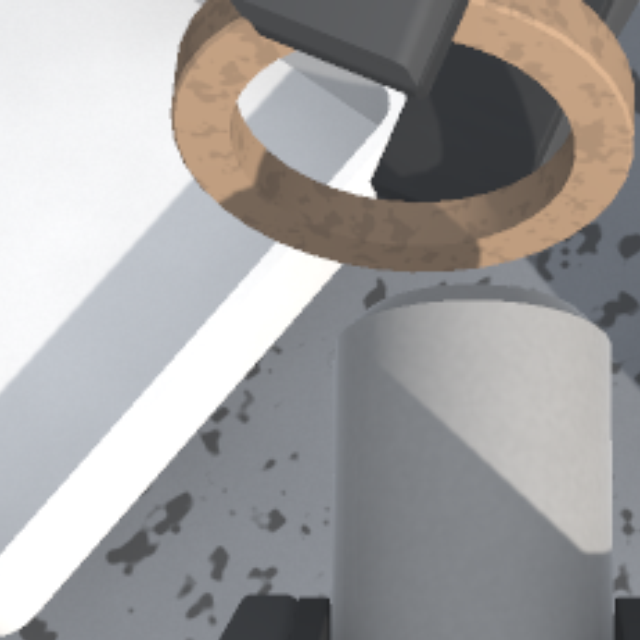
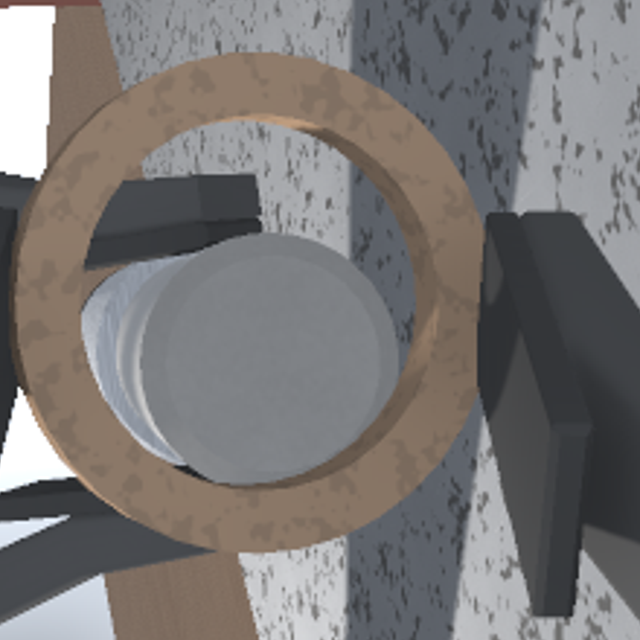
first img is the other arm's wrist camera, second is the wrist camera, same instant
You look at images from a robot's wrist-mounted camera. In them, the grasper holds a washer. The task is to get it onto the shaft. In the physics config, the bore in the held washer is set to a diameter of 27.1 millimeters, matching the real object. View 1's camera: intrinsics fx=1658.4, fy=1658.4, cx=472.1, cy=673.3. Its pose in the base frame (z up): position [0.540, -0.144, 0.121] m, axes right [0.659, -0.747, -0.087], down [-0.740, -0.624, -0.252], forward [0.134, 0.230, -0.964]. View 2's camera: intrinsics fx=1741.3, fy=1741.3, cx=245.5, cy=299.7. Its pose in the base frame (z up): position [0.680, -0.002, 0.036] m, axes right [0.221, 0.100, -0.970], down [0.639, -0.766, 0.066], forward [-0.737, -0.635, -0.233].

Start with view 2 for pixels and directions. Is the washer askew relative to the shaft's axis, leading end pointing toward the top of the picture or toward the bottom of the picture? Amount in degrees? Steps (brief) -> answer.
Leading end at [247, 302]
10 mm back along its center line: [289, 302]
If it were straight, that would be at [264, 301]
The difference has a component of 1.5 px toward the bottom of the picture
At about 14.56 px/mm, that's 1.5 / 14.56 = 0.1 mm
Its rear end leans asin(0.1 / 10) = 1° that way, so its leading end points toward the top of the picture
So: Up, 1°
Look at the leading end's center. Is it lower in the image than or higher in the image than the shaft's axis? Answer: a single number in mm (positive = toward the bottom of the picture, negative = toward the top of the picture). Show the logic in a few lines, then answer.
Leading end at [247, 302], shaft at [273, 363]
Gap along the axis ≈ 13.2 mm
Pushed straight on, it lands at [227, 304]
Its miss has a component of 59.9 px toward the top of the picture
Scale that way ≈ 12.2 px/mm
Offset = 59.9 / 12.2 = 4.9 mm
So: -4.9
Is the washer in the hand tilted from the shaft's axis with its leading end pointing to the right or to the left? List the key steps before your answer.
Leading end at [247, 302]
10 mm back along its center line: [289, 302]
If it were straight, that would be at [264, 301]
The difference has a component of 25.3 px to the right
At about 14.42 px/mm, that's 25.3 / 14.42 = 1.8 mm
Its rear end leans asin(1.8 / 10) = 10° that way, so its leading end points to the left
So: Left
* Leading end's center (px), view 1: [403, 150]
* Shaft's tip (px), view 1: [472, 325]
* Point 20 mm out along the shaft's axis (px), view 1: [472, 88]
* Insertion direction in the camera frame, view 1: [0.00, 0.99, -0.14]
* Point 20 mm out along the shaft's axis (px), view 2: [312, 371]
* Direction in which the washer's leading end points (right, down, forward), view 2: [-0.29, 0.00, 0.96]
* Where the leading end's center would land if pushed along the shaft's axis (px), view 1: [402, 312]
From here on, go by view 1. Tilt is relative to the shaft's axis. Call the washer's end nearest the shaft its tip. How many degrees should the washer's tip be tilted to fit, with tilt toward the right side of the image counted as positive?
2°
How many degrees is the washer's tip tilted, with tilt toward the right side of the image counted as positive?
-2°
